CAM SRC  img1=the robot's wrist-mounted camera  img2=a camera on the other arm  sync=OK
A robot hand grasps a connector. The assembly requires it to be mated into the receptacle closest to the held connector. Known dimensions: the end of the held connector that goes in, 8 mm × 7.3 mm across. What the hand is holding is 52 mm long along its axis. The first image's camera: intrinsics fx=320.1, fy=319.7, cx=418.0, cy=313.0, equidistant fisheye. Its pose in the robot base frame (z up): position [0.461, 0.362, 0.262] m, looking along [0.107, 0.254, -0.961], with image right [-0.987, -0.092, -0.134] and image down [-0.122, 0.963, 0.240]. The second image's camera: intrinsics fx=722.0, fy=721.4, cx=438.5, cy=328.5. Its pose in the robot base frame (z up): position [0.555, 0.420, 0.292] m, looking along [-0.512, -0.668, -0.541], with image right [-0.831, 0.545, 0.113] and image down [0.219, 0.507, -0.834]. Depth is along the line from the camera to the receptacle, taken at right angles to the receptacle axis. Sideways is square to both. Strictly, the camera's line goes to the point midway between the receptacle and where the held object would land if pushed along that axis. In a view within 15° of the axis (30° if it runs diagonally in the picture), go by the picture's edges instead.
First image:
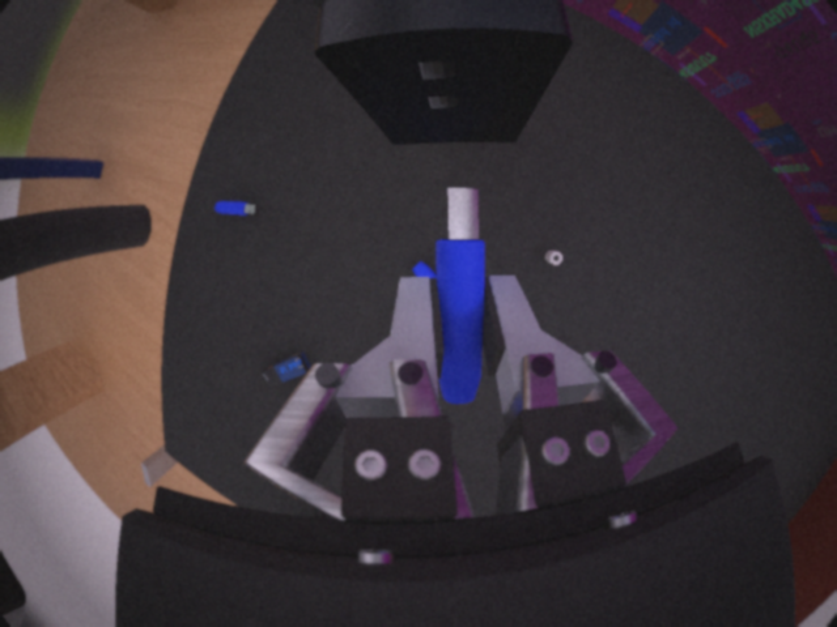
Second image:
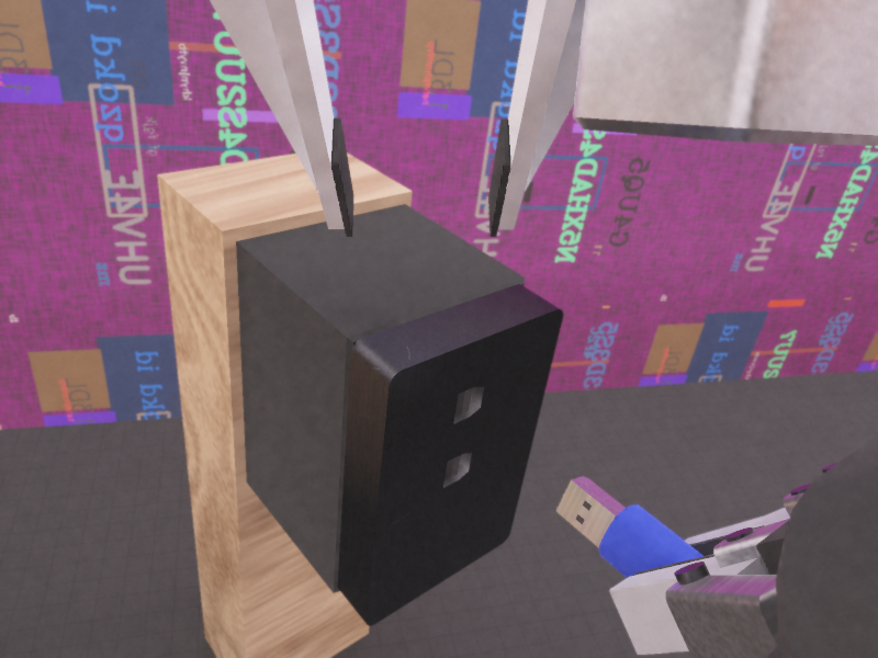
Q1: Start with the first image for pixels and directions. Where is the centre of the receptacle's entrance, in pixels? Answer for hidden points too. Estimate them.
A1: (438, 70)
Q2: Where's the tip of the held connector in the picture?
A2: (458, 189)
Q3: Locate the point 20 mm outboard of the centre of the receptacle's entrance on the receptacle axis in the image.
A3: (441, 146)
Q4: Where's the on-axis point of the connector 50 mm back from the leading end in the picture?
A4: (458, 388)
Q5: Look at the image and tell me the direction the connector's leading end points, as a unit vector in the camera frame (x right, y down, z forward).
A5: [-0.02, -0.97, -0.24]
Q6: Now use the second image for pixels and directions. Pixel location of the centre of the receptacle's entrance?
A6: (469, 403)
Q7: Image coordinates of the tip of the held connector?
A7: (572, 491)
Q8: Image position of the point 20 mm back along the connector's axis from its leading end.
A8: (650, 555)
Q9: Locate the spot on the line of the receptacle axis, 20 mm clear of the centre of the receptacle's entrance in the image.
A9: (532, 454)
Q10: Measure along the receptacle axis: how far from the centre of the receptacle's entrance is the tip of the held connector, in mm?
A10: 29.5 mm
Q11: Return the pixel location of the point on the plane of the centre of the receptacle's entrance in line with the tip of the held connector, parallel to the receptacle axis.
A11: (477, 413)
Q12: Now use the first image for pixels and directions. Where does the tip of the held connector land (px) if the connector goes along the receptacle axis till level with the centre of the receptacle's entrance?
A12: (454, 78)
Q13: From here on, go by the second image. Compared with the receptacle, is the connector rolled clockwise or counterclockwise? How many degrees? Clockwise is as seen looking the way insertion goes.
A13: clockwise, 17°
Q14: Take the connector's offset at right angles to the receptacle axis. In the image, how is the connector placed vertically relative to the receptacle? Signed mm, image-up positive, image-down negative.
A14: -0.6 mm
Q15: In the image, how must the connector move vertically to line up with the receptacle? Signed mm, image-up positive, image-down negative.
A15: +0.6 mm
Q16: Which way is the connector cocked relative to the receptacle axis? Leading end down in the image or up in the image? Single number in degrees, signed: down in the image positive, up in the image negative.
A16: 0
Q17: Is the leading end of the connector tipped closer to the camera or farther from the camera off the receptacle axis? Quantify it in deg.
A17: 0°
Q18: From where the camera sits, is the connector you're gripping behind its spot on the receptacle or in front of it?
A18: Behind
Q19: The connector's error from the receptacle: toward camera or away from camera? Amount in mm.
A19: Away from camera, 5.9 mm.
